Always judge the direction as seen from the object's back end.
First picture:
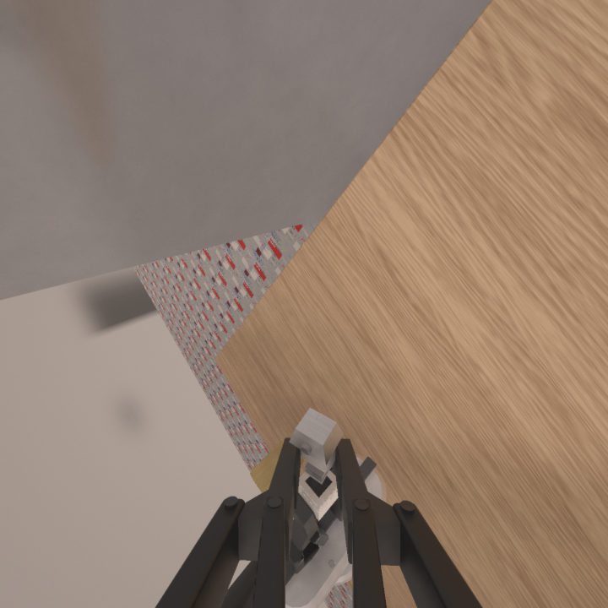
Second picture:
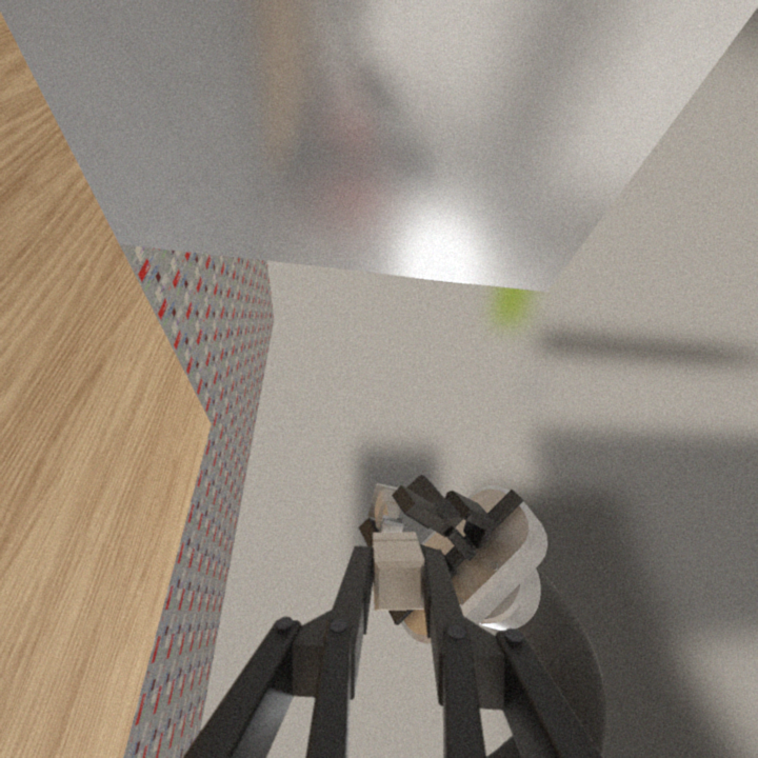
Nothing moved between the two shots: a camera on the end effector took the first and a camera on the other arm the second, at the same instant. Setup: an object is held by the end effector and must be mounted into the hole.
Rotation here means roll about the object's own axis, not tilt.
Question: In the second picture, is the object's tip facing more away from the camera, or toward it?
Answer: Toward
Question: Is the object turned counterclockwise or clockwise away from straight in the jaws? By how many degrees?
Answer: Clockwise, 32°
